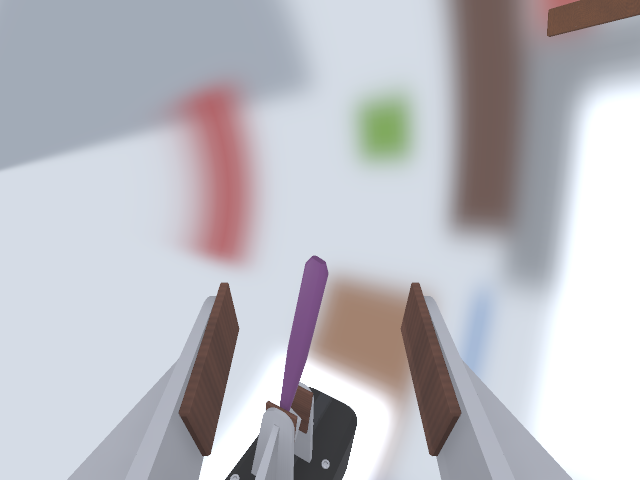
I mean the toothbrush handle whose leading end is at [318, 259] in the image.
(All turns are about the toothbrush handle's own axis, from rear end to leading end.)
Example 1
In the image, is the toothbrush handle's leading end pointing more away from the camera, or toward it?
toward
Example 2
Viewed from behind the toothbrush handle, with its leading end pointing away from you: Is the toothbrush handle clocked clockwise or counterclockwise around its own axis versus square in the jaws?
counterclockwise
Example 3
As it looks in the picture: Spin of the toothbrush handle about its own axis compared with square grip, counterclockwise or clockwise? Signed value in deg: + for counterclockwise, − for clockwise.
-16
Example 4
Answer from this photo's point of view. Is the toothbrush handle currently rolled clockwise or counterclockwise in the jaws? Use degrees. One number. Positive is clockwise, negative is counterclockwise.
16
